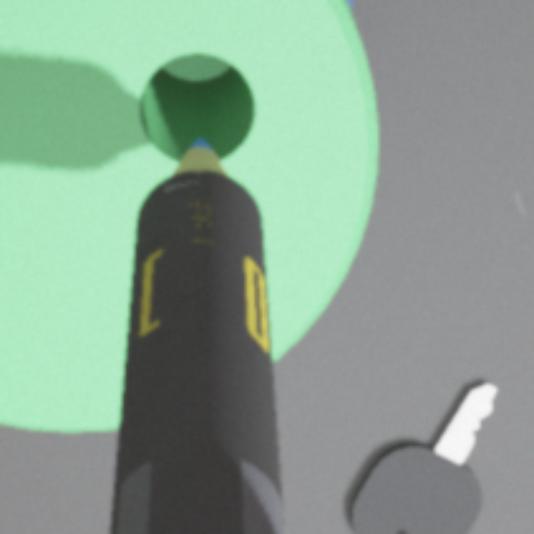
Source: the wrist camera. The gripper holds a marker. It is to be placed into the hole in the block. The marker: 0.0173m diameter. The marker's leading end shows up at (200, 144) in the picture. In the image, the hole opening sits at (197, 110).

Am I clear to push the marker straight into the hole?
No. Tilt the marker's rear end 2° toward the camera, pivoting on its leading end. Move the marker 3.4 mm toward the camera. Then slide it straight in.
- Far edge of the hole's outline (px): (198, 165)
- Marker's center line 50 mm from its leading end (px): (199, 313)
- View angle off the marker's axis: 24°
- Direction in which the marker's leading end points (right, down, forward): [0.00, -0.60, 0.80]
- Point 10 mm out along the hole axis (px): (198, 135)
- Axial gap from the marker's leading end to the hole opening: 5.0 mm
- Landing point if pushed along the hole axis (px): (199, 132)
